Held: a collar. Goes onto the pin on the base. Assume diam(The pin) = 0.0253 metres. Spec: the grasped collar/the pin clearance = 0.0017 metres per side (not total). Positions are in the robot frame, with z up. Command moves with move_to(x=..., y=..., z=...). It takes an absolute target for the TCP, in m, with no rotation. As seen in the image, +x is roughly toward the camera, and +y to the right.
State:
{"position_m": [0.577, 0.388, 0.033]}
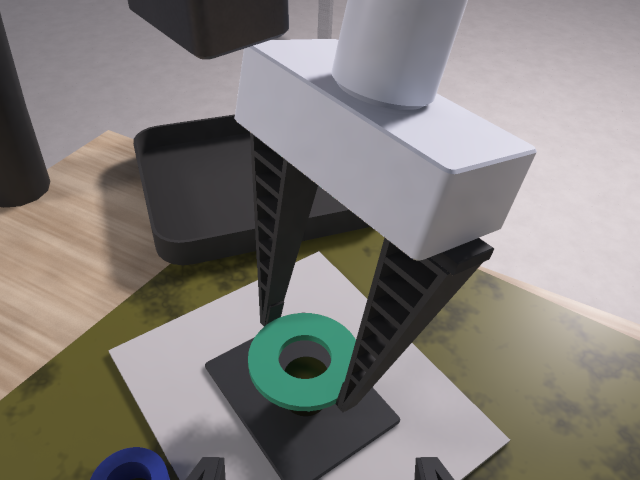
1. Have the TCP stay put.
move_to(x=0.577, y=0.388, z=0.033)
